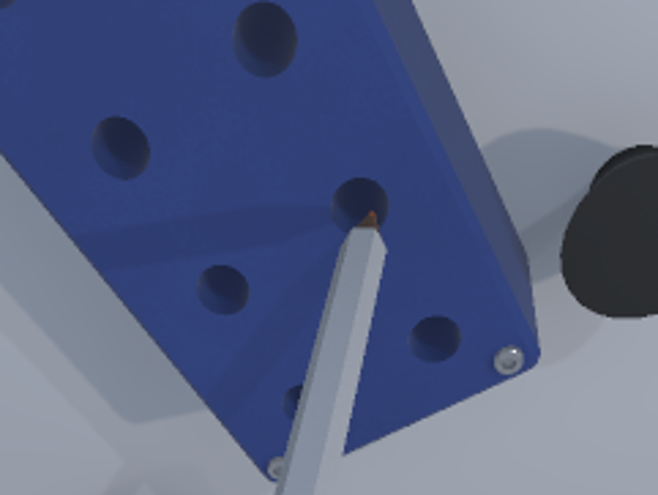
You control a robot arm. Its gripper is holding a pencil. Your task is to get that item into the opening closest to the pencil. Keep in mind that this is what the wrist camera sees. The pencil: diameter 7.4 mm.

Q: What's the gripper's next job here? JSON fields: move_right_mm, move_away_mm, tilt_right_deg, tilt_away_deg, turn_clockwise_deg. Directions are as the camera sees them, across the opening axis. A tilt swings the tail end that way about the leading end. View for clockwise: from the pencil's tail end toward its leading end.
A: {"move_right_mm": -2.1, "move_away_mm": -0.1, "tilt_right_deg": 6, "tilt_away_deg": 0, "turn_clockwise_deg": 0}
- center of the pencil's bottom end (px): [372, 213]
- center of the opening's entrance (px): [359, 207]
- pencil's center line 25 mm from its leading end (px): [352, 295]
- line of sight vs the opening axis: 26°
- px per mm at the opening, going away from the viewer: 6.0
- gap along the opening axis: 1.6 mm
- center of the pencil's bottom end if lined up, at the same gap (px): [359, 212]
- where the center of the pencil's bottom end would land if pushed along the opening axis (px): [372, 208]
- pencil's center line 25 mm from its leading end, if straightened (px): [367, 296]
